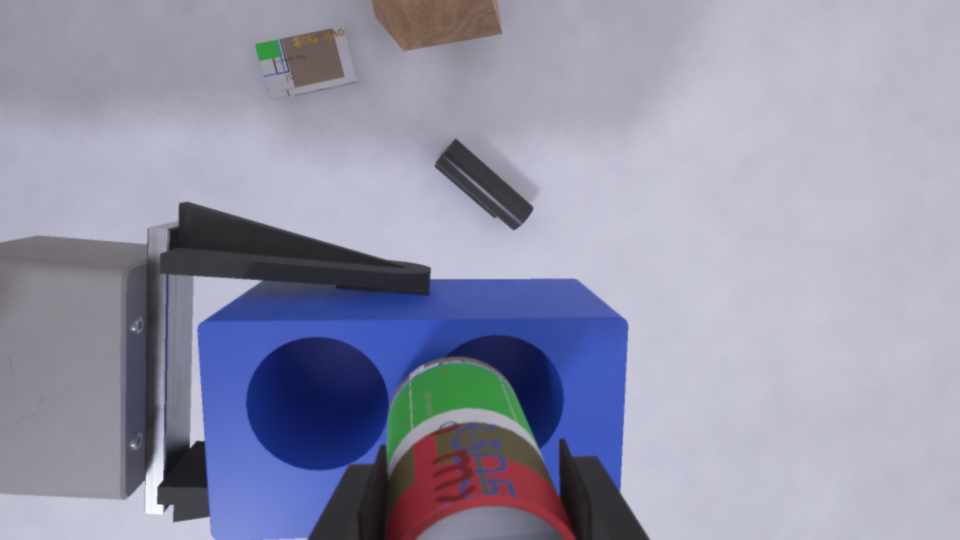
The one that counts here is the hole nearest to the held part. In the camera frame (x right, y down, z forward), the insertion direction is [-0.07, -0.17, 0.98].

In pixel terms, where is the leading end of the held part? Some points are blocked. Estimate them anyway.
[454, 418]
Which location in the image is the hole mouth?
[495, 401]
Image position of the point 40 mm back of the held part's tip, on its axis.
[471, 511]
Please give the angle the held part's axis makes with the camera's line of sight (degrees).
26°
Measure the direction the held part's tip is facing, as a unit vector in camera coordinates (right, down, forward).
[-0.12, -0.22, 0.97]
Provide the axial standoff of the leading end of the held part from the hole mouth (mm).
2.5 mm
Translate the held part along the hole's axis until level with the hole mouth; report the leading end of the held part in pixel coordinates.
[453, 414]
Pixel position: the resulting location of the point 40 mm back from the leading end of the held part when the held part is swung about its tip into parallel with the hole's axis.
[459, 501]
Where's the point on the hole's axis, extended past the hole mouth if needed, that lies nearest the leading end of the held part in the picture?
[496, 405]
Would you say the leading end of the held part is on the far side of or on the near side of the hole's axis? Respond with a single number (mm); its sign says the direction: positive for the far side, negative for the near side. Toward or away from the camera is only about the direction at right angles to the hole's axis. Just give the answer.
1.4
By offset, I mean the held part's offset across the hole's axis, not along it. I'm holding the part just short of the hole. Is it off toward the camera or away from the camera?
It's off away from the camera.
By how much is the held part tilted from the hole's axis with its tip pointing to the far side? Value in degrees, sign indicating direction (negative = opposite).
-4
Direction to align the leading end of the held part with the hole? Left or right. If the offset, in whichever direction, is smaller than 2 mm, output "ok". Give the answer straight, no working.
Right
